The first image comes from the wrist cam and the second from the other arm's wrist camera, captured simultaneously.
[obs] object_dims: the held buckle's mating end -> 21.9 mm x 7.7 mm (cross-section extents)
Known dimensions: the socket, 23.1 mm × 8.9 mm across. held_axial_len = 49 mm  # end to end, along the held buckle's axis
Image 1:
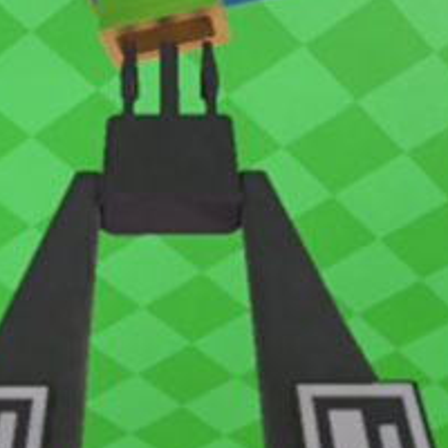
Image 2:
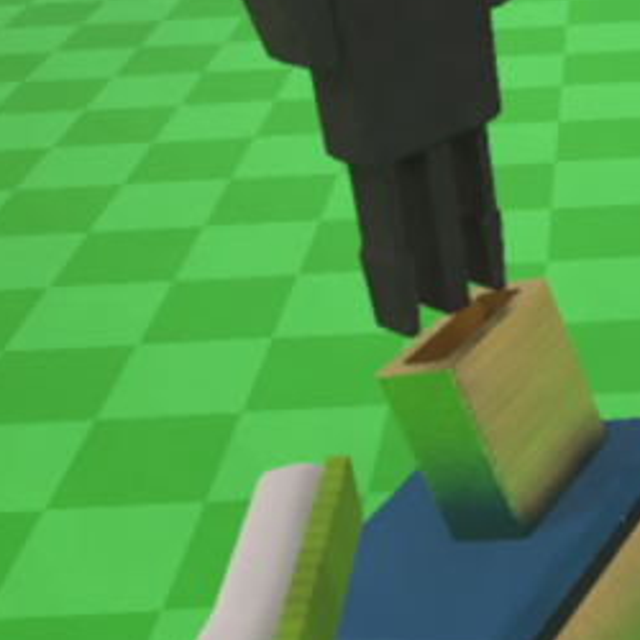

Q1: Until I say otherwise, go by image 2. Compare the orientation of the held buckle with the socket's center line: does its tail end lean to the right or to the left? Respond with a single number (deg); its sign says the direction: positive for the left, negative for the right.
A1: -14
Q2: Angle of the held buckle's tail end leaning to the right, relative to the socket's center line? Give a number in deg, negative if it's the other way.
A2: 14
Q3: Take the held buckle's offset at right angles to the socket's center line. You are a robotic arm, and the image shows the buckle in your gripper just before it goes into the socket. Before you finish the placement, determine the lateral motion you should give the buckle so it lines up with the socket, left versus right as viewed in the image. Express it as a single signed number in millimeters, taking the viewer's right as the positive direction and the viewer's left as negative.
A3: +2 mm
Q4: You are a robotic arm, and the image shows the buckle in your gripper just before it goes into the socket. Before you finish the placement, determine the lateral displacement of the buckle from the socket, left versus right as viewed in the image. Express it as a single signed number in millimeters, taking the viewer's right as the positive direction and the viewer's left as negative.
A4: -2 mm
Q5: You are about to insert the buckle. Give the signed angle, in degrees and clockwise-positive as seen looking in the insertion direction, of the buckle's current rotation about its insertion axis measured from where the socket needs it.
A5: +14°
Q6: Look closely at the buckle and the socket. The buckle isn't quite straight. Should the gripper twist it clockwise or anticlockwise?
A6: anticlockwise
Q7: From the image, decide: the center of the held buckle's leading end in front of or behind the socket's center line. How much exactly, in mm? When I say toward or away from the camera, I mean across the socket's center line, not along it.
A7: 2 mm behind
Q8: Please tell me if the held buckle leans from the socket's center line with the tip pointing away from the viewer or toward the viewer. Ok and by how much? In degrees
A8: 10° away
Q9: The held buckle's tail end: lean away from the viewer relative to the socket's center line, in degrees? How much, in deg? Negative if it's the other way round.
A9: -10
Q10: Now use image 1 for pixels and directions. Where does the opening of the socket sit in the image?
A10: [165, 36]
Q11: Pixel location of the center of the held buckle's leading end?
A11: [169, 54]
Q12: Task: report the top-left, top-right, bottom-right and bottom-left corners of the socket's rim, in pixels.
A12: [112, 36], [209, 13], [217, 36], [123, 58]
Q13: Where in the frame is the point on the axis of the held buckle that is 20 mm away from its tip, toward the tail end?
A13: [169, 110]
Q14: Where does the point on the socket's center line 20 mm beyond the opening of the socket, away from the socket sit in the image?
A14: [174, 108]
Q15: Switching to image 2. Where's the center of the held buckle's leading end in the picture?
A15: [442, 305]
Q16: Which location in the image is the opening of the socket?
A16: [463, 325]
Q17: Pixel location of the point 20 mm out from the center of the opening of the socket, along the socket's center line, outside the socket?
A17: [409, 200]
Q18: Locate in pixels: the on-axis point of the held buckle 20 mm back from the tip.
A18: [423, 177]
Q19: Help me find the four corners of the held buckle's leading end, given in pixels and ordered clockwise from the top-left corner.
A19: [375, 325], [471, 274], [507, 287], [411, 339]
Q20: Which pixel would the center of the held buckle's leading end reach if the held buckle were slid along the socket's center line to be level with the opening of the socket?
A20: [452, 326]
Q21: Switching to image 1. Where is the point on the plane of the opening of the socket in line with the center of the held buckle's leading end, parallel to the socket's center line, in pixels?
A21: [167, 42]
